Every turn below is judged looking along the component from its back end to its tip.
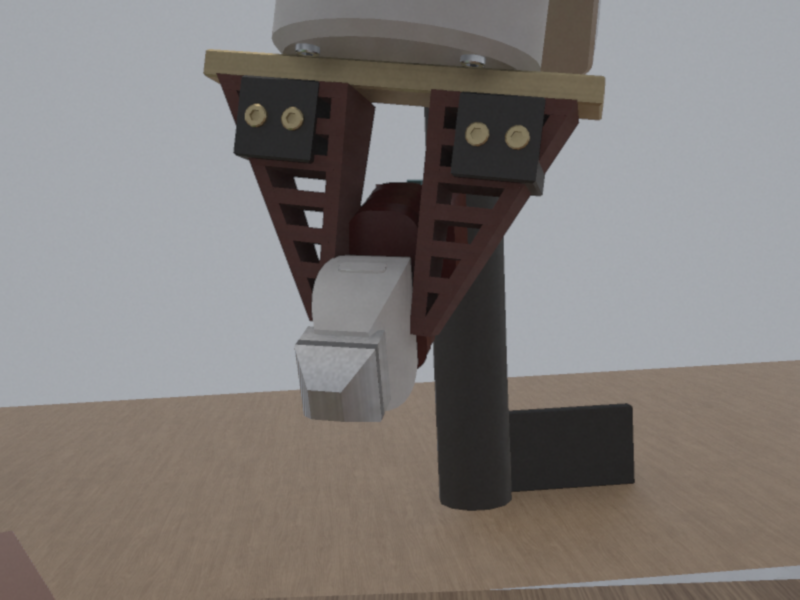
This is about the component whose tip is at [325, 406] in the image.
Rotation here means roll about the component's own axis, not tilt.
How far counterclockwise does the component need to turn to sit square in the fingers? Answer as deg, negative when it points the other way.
5
